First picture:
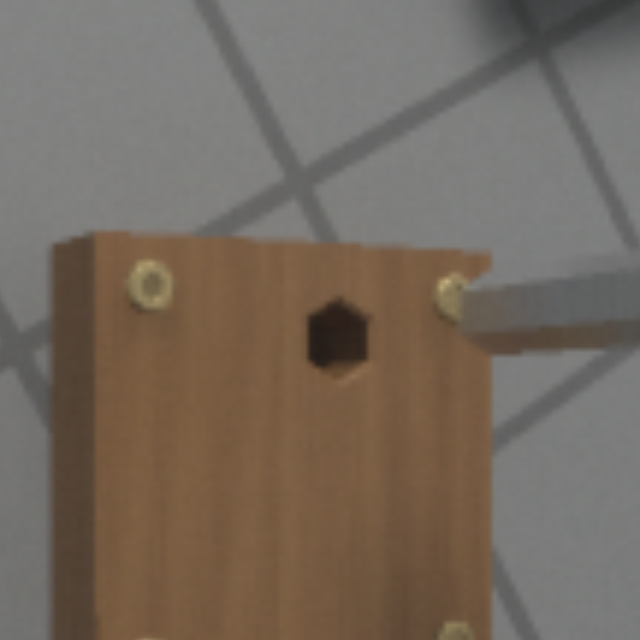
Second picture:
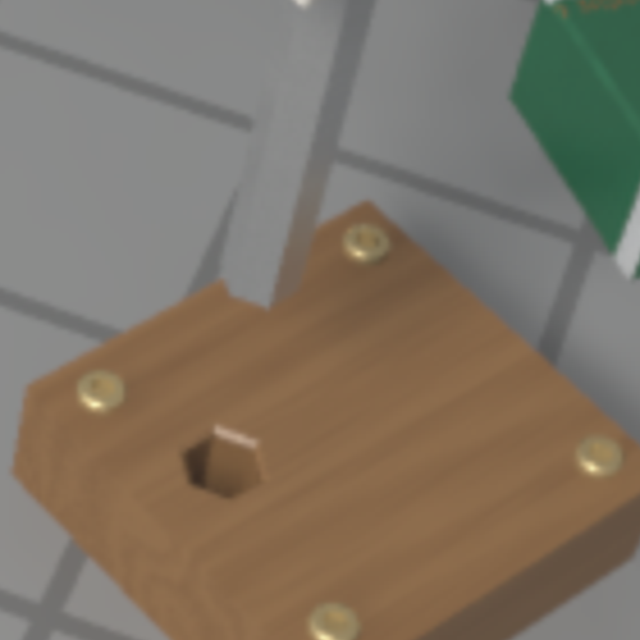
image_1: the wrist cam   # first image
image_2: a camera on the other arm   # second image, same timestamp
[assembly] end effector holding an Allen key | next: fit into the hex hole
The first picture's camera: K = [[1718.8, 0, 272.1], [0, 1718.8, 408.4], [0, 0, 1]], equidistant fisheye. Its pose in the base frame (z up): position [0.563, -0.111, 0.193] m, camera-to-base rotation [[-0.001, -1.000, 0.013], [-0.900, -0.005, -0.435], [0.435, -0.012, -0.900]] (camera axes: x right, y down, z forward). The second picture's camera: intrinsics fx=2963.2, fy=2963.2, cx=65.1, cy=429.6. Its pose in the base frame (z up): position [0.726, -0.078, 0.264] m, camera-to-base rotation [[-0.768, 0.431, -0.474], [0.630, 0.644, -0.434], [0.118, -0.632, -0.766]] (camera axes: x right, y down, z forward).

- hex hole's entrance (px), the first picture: (340, 341)
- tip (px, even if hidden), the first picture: (486, 314)
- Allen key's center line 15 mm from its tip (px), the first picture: (582, 303)
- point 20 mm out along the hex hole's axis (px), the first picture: (438, 331)
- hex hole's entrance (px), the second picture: (223, 462)
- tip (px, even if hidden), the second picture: (258, 280)
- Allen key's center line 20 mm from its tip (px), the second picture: (296, 130)
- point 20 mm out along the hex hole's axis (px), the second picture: (256, 333)
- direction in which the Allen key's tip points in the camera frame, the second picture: [-0.12, 0.63, 0.77]
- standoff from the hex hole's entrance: 28.0 mm
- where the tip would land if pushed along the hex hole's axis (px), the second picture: (212, 465)
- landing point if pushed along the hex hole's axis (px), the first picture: (343, 329)
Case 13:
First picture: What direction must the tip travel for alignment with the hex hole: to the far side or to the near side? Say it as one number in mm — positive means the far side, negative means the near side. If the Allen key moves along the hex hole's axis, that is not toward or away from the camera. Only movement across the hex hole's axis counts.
-0.5
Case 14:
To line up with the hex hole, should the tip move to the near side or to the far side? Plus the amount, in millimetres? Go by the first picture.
0.5 mm to the near side
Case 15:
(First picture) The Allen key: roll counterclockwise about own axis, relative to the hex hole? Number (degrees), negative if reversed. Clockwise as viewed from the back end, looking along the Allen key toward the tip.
1
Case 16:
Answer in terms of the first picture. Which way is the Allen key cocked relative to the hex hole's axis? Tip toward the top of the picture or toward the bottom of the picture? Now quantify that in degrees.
0°
